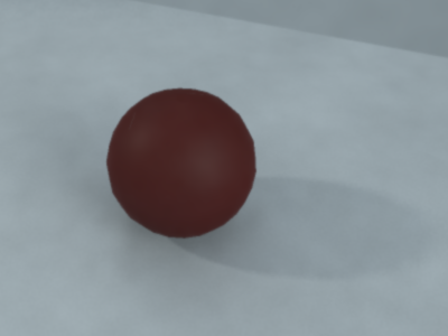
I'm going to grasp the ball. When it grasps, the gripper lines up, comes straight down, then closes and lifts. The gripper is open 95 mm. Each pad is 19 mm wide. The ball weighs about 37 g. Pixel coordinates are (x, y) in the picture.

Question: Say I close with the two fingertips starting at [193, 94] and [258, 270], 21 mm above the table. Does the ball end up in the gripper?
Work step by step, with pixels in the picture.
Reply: Way in: clear.
The fingers overlap it by 27 mm from their tips.
Width at the pads: 47 mm
Once gripped, the pads press on it about 10° from head-on.
Weight: about 37 g
Center of mass: [181, 163], 13 mm horizontally from the middle of where it's gripped
The pads can hold that.
Answer: Yes.
